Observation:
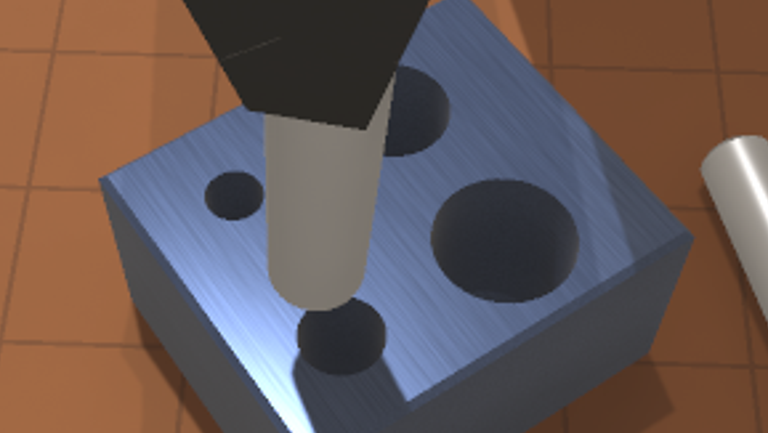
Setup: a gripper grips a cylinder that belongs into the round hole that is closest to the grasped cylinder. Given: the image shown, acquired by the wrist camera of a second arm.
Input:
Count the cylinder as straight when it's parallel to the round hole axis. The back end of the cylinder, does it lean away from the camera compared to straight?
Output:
No
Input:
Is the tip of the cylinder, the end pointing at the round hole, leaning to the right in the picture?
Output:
No
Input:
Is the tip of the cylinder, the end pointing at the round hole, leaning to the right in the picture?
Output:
No
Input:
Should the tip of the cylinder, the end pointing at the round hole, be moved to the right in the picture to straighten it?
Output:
Yes
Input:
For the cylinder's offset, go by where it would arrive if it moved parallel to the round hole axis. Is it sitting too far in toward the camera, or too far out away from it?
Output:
Too far out away from it
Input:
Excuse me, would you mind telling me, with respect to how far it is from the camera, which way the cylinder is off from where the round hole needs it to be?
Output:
Too far from the camera
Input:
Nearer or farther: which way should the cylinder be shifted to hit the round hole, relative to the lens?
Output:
Nearer
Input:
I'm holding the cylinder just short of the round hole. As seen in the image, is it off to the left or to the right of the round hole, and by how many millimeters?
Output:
To the left, 5 mm
